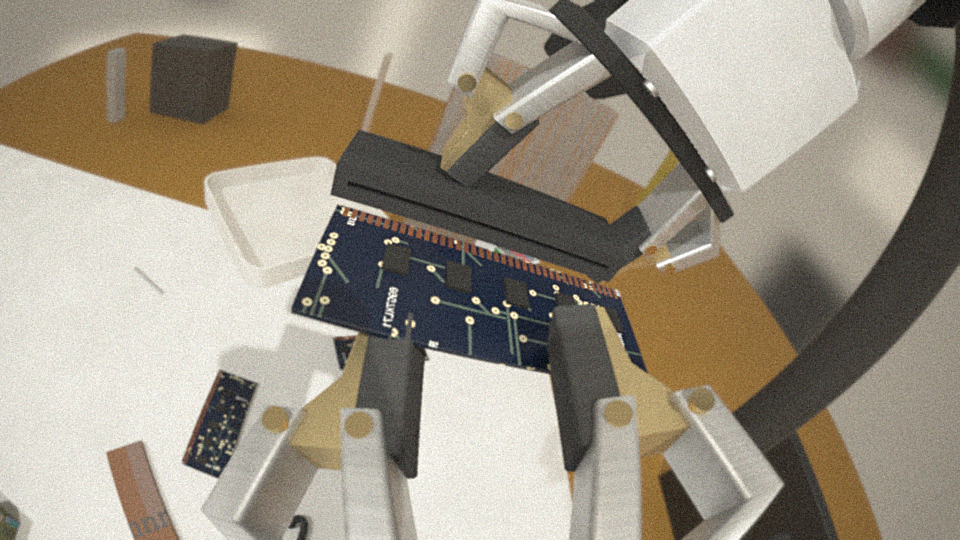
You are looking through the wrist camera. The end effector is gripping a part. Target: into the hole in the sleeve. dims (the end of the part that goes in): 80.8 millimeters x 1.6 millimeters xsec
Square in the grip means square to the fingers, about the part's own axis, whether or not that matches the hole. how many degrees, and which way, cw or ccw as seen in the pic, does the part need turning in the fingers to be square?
25° ccw
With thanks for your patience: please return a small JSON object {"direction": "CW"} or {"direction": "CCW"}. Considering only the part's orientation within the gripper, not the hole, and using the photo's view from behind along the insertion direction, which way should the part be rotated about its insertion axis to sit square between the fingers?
{"direction": "CCW"}
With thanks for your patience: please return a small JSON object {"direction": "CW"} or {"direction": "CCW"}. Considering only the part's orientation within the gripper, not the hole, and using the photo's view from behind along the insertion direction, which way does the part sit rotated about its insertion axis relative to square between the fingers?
{"direction": "CW"}
